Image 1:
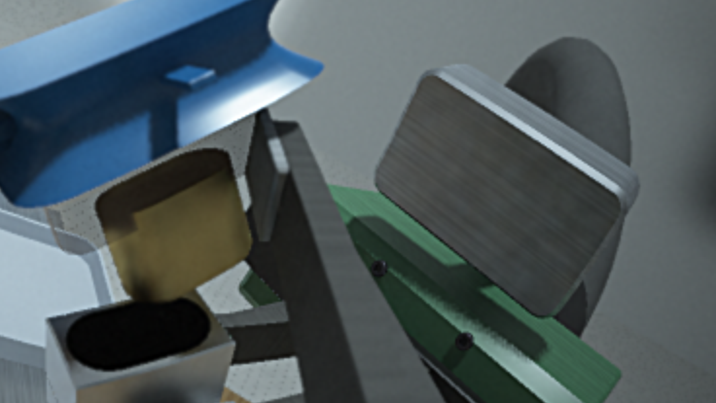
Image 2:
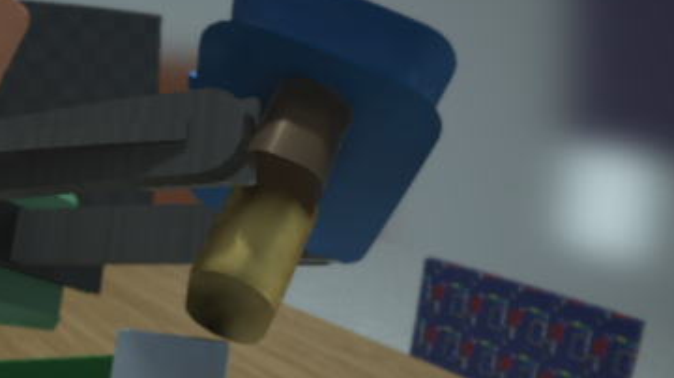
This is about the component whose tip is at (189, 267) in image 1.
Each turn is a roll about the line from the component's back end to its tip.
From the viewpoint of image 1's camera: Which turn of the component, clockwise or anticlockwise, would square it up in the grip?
Clockwise

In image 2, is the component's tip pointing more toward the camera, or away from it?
Toward

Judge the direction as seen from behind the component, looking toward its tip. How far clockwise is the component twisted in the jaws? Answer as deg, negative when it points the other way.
-26

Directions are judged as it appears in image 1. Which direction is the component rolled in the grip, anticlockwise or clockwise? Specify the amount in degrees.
26° anticlockwise
